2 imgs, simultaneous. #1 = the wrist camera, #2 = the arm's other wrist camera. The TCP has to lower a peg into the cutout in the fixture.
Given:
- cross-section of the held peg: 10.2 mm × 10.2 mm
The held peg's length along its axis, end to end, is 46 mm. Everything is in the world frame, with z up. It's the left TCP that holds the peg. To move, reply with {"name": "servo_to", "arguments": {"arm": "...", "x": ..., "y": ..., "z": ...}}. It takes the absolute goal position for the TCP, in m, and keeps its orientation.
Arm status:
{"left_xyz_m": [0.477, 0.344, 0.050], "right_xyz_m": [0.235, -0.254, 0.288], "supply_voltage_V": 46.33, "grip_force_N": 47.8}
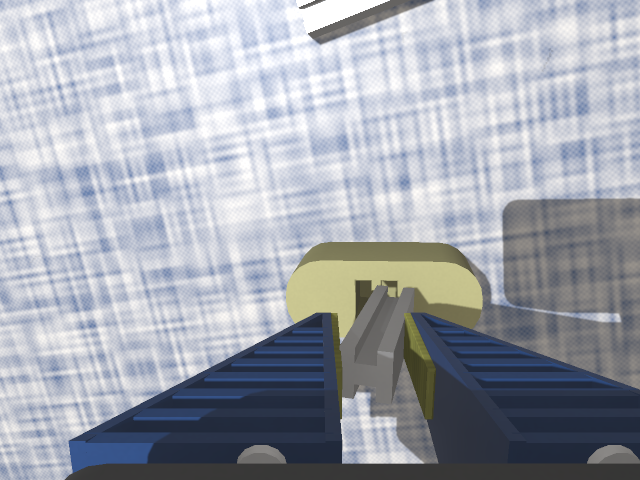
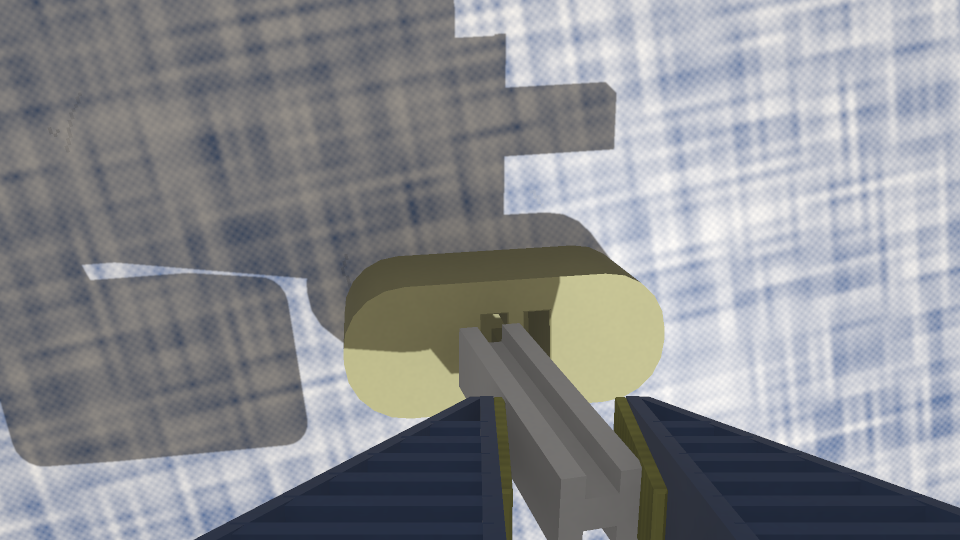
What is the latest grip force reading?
47.8 N
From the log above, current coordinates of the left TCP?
[0.477, 0.344, 0.050]
